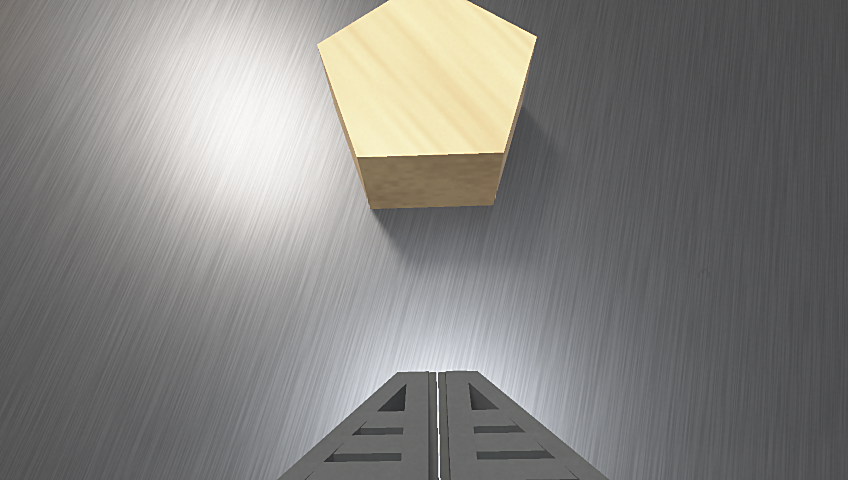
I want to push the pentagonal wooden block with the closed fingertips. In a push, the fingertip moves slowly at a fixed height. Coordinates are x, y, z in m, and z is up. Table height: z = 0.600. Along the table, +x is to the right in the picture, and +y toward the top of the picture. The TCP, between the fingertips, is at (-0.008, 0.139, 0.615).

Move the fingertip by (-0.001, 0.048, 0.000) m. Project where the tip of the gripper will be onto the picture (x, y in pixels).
(427, 120)

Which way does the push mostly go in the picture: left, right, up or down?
up

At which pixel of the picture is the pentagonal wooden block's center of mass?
(428, 104)

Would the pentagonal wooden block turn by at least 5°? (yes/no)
no
